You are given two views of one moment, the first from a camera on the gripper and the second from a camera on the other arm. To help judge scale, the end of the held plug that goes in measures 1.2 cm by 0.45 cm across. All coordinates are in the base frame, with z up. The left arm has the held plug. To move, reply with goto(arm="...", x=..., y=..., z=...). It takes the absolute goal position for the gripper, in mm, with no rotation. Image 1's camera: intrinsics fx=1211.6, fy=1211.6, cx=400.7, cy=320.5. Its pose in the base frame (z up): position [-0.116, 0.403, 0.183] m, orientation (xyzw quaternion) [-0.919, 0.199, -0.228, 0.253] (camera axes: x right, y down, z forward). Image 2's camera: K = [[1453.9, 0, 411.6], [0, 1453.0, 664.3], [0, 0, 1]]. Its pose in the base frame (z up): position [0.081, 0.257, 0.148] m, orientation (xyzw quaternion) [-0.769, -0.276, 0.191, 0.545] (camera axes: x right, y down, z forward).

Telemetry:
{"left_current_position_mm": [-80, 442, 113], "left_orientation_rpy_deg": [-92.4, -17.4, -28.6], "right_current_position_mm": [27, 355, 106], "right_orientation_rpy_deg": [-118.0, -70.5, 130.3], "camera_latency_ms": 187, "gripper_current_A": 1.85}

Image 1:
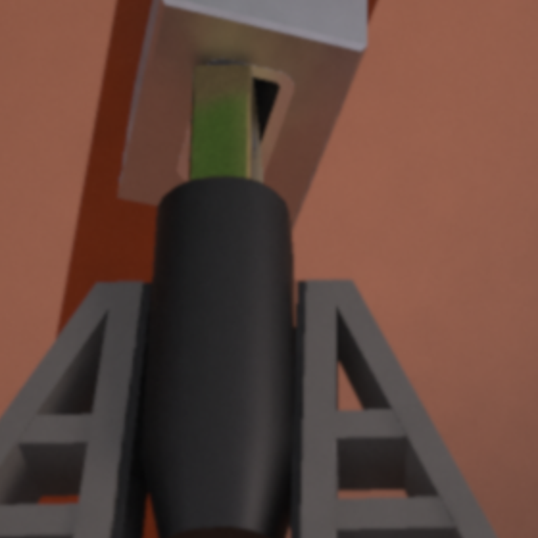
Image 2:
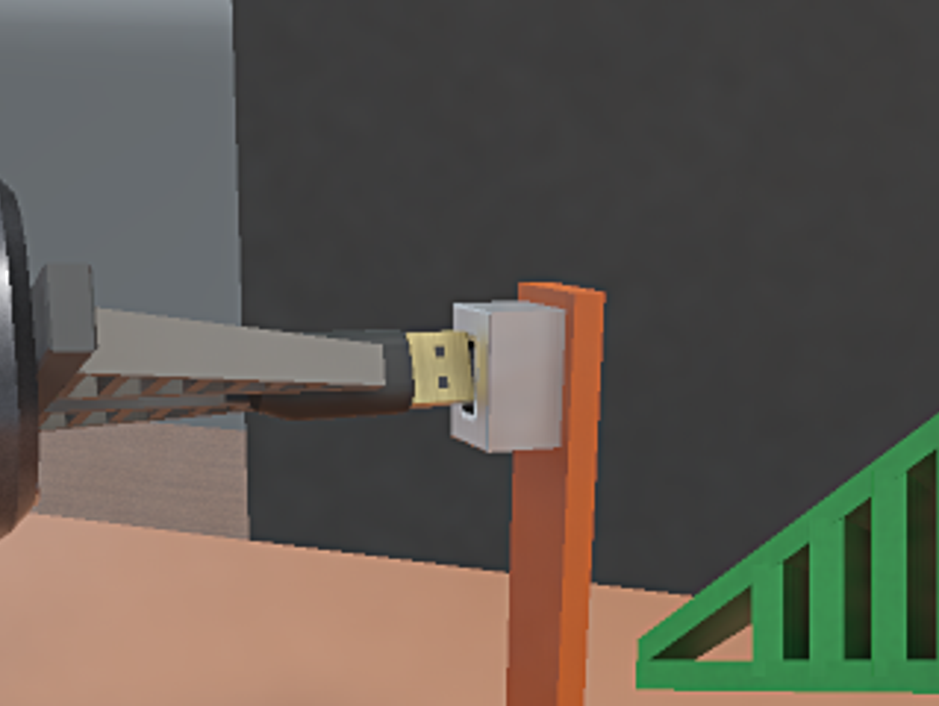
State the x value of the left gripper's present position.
-80 mm

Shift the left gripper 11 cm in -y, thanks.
goto(arm="left", x=-80, y=332, z=113)
